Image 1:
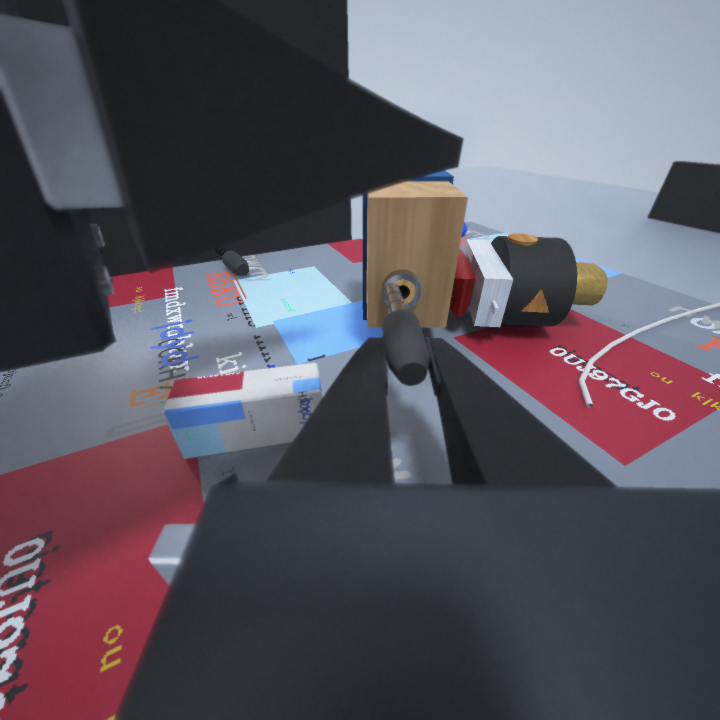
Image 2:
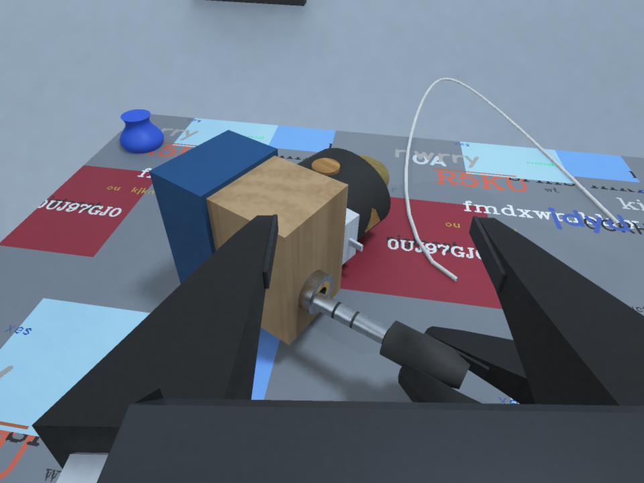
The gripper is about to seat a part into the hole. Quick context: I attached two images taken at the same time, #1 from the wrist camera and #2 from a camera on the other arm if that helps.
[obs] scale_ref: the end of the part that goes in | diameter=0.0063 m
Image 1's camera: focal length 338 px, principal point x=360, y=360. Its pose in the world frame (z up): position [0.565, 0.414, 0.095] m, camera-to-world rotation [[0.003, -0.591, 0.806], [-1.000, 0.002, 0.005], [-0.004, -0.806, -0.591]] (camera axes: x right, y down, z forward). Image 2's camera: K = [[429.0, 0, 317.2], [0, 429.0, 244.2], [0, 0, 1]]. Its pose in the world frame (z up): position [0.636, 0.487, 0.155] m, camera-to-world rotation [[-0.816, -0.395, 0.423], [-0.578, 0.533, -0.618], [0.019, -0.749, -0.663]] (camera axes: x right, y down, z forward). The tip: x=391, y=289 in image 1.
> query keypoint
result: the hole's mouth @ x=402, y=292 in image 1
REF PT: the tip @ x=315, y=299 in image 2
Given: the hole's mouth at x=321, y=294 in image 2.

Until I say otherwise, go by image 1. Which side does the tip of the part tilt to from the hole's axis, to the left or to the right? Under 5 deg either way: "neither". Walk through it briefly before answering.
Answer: Tip at x=391, y=289
50 mm back along its center line: x=408, y=360
If it were straight, that would be at x=404, y=360
The difference has a component of 4.5 px to the right
At about 3.44 px/mm, that's 4.5 / 3.44 = 1.3 mm
Its back end leans asin(1.3 / 50) = 1° that way, so its tip points to the left
=> neither

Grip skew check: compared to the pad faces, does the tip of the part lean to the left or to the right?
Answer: left

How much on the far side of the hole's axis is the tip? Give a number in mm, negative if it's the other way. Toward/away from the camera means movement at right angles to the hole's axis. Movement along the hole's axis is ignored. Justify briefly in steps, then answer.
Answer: Image 1: tip at x=391, y=289, hole at x=402, y=292
Image 2: tip at x=315, y=299, hole at x=321, y=294
Let g be the gap along the axis, d the offset away from image 1's camera, and s the offset to the right in image 1
s ≈ -3.8 mm
In image 1 it looks -2.4 mm out along the axis: 0.44 g + 0.9 d + 0.03 s = -2.4
In image 2 it looks -1.3 mm out along the axis: 0.93 g + 0.34 d + 0.14 s = -1.3
Solving: g = 0.1 mm, d = -2.6 mm
=> -2.6

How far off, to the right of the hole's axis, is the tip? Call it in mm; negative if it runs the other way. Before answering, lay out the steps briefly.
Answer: Tip at x=391, y=289, hole at x=402, y=292
Gap along the axis ≈ 0.2 mm
Pushed straight in, it lands at x=391, y=288
Its miss has a component of 9.3 px to the left
Scale that way ≈ 2.44 px/mm
Offset = 9.3 / 2.44 = 3.8 mm
=> -3.8

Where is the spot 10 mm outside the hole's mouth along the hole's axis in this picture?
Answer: x=404, y=303

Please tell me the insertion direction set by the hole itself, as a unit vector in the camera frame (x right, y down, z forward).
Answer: [0.00, -0.59, 0.81]

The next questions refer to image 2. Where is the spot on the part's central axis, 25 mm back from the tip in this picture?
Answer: x=375, y=330

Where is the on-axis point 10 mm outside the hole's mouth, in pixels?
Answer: x=343, y=307

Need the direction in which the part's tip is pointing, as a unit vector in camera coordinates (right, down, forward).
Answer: [-0.83, -0.38, 0.41]

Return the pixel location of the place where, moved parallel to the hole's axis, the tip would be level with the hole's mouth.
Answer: x=314, y=298

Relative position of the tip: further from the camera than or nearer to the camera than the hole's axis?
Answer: nearer

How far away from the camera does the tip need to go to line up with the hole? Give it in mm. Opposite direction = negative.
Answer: 3.9
